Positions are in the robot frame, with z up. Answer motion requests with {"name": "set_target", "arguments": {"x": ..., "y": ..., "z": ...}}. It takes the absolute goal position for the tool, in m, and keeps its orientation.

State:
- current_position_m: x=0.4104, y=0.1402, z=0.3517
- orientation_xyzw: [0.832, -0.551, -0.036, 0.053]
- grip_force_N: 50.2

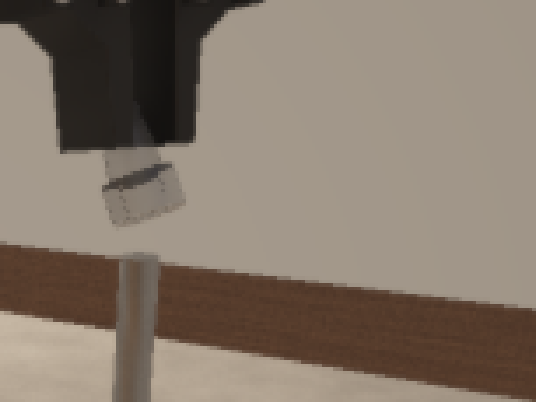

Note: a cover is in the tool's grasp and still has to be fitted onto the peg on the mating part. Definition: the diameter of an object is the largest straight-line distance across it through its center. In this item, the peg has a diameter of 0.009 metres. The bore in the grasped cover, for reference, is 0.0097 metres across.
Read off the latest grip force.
50.2 N
